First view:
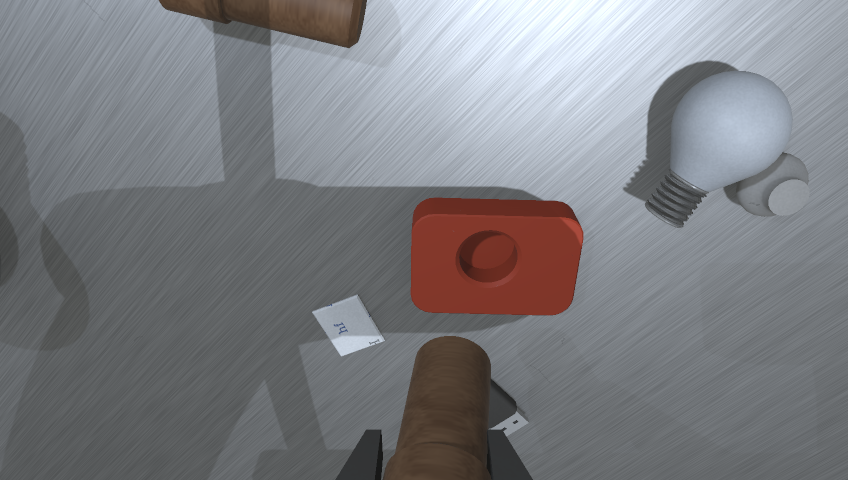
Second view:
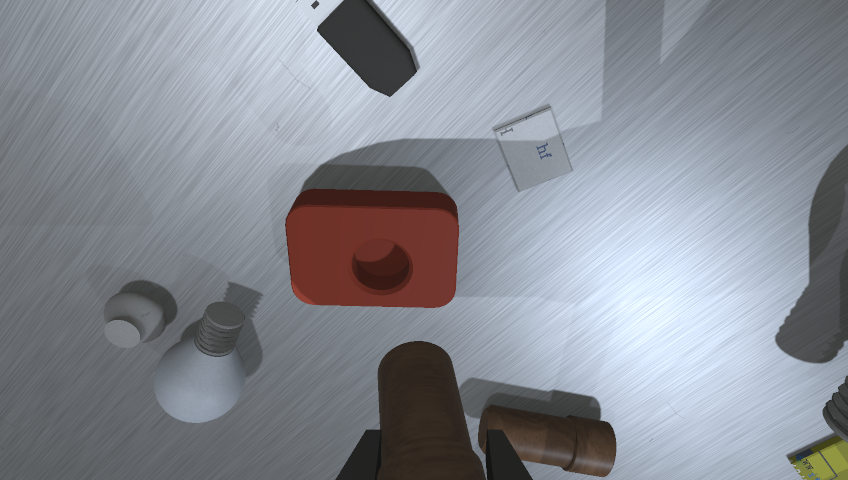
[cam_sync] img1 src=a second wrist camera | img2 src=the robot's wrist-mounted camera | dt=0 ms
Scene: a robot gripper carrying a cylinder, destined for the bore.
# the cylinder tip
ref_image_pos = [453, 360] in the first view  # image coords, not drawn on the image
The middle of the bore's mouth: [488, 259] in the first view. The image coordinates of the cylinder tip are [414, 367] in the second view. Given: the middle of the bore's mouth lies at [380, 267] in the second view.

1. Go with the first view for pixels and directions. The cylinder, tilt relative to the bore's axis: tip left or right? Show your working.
Tip at [453, 360]
30 mm back along its center line: [441, 456]
If it were straight, that would be at [457, 453]
The difference has a component of 17.1 px left
At about 4.72 px/mm, that's 17.1 / 4.72 = 3.6 mm
Its back end leans asin(3.6 / 30) = 7° that way, so its tip points right
=> Right
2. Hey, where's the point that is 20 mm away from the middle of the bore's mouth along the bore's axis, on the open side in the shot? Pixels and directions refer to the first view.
[494, 292]
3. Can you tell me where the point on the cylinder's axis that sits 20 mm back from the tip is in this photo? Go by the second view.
[422, 422]
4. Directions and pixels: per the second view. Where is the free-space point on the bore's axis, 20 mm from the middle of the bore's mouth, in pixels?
[374, 301]
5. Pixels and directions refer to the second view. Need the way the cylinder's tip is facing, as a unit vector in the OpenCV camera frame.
[-0.12, -0.43, 0.89]
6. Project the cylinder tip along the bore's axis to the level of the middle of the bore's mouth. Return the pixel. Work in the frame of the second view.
[419, 266]
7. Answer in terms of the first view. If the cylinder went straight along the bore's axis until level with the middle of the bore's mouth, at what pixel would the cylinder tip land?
[449, 260]
